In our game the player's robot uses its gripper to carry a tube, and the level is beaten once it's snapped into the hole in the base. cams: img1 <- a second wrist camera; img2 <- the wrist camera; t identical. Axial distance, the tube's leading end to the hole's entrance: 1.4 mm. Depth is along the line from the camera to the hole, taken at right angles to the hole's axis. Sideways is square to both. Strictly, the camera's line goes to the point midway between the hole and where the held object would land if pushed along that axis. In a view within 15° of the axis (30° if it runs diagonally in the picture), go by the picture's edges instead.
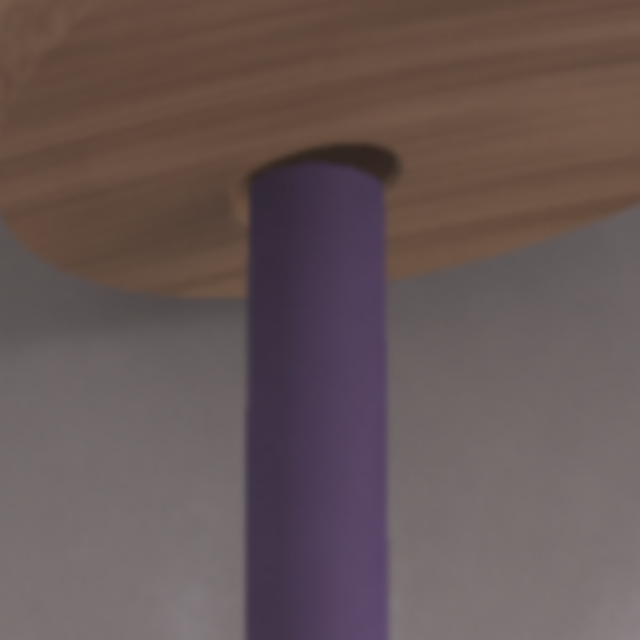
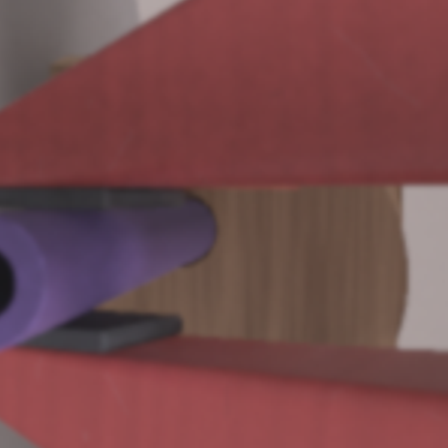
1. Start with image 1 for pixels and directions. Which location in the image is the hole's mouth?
(314, 187)

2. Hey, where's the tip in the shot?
(316, 193)

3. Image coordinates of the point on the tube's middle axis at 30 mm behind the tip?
(316, 572)

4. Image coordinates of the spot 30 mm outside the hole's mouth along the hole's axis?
(412, 547)

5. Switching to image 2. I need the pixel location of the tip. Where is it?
(186, 229)

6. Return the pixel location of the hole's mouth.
(177, 228)

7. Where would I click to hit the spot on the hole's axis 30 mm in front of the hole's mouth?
(148, 283)

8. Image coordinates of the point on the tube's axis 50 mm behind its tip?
(134, 243)

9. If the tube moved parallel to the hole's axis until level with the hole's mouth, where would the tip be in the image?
(187, 227)

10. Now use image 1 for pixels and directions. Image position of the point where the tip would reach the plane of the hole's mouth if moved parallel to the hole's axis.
(312, 178)

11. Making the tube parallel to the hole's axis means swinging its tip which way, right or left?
left

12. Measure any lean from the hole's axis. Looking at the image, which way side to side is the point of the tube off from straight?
Right

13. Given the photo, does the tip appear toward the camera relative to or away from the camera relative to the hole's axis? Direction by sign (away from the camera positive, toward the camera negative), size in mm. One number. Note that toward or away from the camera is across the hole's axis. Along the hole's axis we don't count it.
-1.7

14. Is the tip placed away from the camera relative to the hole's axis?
no

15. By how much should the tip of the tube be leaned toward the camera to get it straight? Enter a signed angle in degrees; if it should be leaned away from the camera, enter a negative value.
1.9°

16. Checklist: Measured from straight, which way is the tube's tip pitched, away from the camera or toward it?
The tip is pitched 1.9° away from the camera.

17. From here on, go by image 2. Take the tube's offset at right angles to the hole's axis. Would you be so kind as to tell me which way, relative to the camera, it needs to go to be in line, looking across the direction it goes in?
Away from the camera

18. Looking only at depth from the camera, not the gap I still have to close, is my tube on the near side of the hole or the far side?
It's on the near side.
